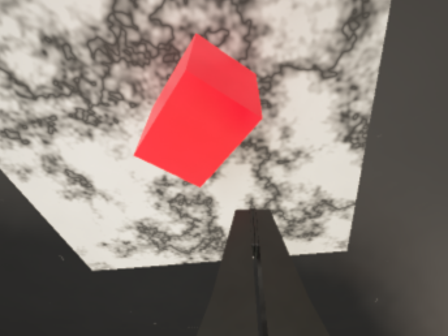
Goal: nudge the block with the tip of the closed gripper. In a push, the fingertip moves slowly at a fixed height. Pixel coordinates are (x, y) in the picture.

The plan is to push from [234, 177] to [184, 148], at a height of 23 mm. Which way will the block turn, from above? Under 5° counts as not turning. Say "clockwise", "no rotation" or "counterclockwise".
clockwise
